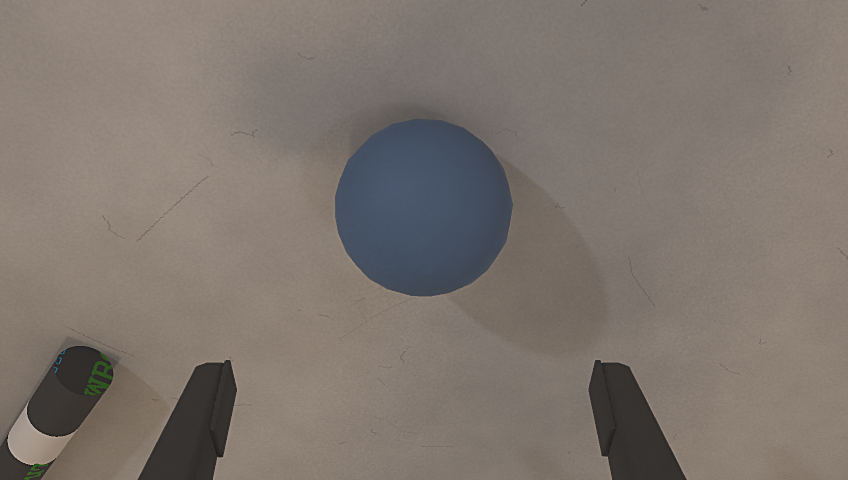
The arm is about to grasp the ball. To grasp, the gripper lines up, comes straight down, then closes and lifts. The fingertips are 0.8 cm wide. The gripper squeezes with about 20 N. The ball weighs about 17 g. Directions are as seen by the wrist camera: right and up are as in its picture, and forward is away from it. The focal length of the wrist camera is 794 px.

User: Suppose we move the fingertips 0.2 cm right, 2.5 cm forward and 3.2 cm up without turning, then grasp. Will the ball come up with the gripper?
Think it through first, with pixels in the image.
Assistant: Open fingertips: (272, 197) and (573, 198)
Their height above the table: 2.3 cm
Way in: clear.
The fingers overlap it by 1.5 cm from their tips.
Width at the pads: 3.5 cm
Once gripped, the pads press on it about 15° from head-on.
Weight: about 17 g
Center of mass: (423, 208), 0.6 cm horizontally from the middle of where it's gripped
The pads can hold that.
Answer: Yes
